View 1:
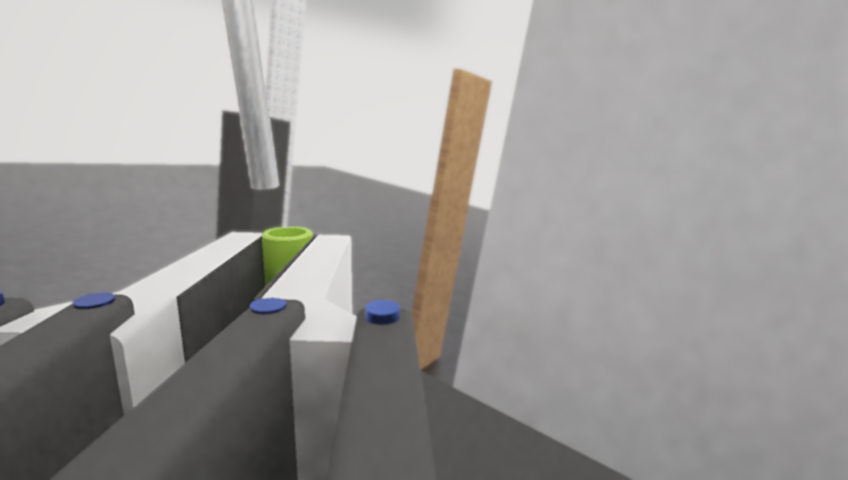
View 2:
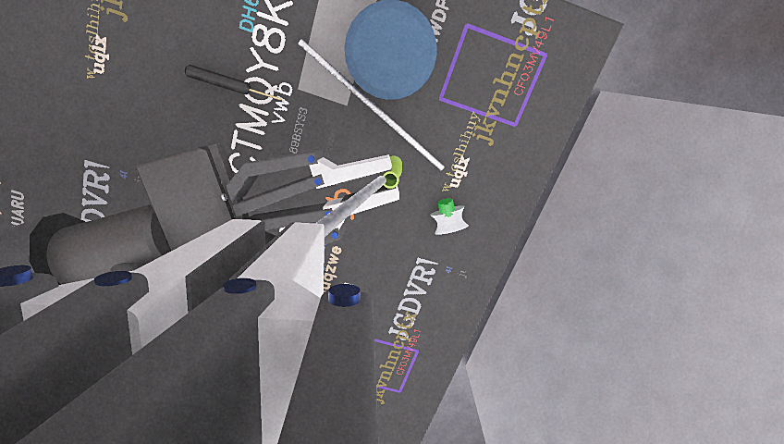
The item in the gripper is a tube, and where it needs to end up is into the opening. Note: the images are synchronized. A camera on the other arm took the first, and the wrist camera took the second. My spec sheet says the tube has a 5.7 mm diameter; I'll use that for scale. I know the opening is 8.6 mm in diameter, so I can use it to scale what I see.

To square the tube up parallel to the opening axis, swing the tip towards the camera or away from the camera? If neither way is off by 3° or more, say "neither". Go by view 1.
towards

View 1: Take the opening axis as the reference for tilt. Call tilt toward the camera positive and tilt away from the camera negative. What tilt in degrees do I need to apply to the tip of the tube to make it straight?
+5°

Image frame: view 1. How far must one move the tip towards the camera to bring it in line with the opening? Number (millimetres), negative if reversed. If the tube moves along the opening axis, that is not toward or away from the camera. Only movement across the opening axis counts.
-3.2

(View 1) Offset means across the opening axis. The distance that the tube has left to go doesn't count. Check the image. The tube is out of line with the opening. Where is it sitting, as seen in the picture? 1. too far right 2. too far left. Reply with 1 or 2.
2

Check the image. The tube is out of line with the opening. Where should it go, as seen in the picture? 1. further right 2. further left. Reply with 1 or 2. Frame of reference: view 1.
1

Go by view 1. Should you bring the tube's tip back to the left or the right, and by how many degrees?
The left, 4°

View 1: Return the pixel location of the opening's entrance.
[287, 232]

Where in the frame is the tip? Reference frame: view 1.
[265, 186]

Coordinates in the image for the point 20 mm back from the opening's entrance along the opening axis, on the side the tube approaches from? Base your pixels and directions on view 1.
[282, 144]

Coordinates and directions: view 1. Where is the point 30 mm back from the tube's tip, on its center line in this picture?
[242, 32]

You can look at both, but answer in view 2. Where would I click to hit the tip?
[381, 180]

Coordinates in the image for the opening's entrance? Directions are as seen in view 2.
[390, 180]

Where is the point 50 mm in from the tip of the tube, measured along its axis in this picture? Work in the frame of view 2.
[364, 193]

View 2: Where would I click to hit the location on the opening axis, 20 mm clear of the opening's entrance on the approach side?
[389, 184]

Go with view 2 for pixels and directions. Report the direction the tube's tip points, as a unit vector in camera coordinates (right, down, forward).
[0.15, -0.24, 0.96]

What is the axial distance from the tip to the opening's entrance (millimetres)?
11.4 mm

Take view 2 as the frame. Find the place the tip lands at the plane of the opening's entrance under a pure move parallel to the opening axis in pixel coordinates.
[382, 177]

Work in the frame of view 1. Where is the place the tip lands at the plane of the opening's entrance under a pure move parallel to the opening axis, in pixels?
[268, 236]

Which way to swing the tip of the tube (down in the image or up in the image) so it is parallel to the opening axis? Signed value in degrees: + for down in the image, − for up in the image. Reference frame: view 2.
0

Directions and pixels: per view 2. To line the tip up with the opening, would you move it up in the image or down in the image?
down
